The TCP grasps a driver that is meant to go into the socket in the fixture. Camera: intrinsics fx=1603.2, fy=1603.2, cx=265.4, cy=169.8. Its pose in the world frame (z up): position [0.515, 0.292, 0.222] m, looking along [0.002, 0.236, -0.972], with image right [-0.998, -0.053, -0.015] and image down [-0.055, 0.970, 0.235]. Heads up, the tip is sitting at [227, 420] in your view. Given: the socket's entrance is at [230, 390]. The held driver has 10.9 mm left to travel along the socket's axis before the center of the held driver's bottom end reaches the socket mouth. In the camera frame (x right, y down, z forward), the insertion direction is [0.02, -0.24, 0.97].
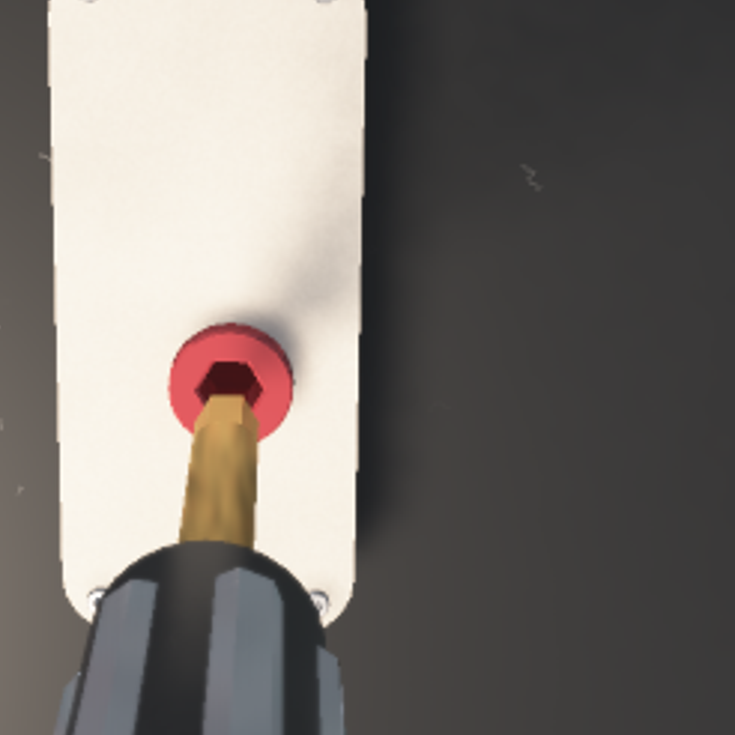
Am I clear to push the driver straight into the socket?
Yes. It's lined up and straight, so guide it straight in.
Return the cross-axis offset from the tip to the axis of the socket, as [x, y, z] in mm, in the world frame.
[0.0, 0.0, 0.0]
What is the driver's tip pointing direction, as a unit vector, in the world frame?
[0.00, 0.00, -1.00]
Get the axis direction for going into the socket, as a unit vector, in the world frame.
[0.00, 0.00, -1.00]
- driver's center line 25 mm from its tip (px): [219, 504]
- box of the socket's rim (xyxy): [199, 363, 261, 417]
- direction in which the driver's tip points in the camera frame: [0.01, -0.23, 0.97]
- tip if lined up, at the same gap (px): [227, 420]
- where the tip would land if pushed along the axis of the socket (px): [230, 390]
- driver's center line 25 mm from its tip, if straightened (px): [218, 504]
